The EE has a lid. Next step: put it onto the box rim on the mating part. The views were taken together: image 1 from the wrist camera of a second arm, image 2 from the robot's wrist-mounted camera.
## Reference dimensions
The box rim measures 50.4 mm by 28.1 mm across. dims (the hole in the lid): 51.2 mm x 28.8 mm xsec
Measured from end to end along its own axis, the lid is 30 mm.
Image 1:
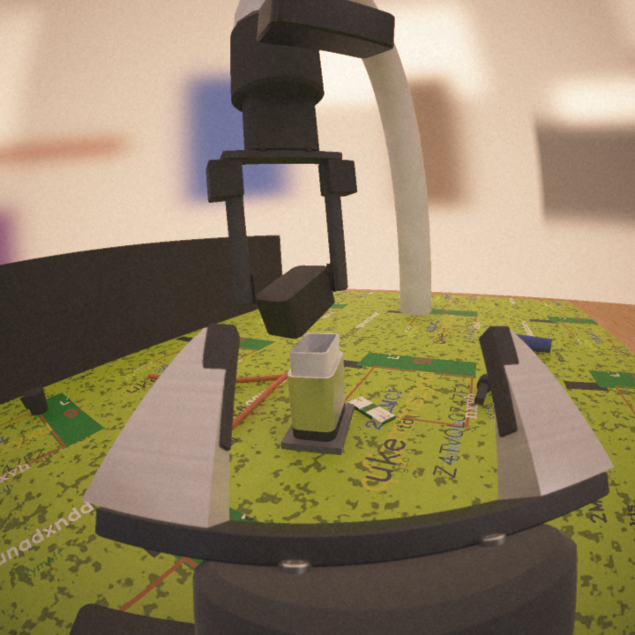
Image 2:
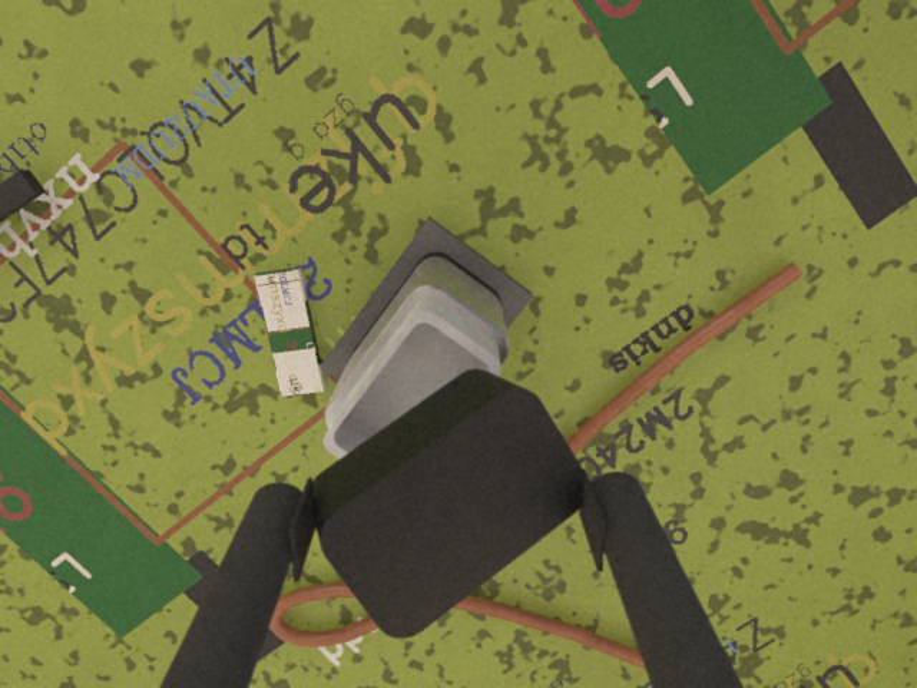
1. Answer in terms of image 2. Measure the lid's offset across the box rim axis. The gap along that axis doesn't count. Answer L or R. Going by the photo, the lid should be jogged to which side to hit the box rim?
L

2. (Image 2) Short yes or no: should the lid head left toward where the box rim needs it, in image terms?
Yes

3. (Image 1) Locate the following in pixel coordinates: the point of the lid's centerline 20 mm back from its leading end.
(295, 293)

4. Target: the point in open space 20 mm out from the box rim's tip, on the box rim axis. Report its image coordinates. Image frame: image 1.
(314, 316)

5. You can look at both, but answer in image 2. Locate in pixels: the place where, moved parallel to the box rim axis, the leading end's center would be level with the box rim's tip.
(431, 441)

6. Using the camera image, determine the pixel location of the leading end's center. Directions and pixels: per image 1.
(302, 316)

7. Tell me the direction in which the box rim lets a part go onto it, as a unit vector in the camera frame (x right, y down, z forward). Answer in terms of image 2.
[0.01, -0.30, 0.95]

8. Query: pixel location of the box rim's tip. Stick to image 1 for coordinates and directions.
(315, 342)

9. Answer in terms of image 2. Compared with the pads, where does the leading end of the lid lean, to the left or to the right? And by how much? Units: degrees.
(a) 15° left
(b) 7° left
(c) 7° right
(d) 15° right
a

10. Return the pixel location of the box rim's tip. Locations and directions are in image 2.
(410, 405)

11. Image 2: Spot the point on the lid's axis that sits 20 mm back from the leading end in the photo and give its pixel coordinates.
(448, 497)

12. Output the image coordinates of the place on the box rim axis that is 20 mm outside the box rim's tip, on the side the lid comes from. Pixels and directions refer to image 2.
(404, 436)

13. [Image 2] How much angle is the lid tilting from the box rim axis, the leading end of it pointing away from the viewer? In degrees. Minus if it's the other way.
13

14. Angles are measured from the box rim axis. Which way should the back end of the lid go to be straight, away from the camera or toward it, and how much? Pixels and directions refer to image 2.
Away from the camera, 13 degrees.

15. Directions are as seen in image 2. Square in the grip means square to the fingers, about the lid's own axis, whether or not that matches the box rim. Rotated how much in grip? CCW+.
+31°

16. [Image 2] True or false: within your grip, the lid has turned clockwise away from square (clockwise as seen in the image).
False

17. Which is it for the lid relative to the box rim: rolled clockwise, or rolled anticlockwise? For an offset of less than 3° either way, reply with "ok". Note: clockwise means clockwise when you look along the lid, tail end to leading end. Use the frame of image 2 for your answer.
Clockwise

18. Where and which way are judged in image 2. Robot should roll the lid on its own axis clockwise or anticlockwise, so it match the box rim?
anticlockwise

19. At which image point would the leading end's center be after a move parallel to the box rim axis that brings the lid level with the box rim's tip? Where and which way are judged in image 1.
(303, 340)

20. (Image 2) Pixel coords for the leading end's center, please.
(428, 473)

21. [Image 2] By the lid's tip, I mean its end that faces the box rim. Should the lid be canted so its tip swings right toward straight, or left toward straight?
Right

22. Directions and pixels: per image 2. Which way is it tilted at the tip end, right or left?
left

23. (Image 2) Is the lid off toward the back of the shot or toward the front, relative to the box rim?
Toward the back

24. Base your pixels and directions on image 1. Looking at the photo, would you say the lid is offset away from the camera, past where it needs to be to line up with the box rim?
Yes

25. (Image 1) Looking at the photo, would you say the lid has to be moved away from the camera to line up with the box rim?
No
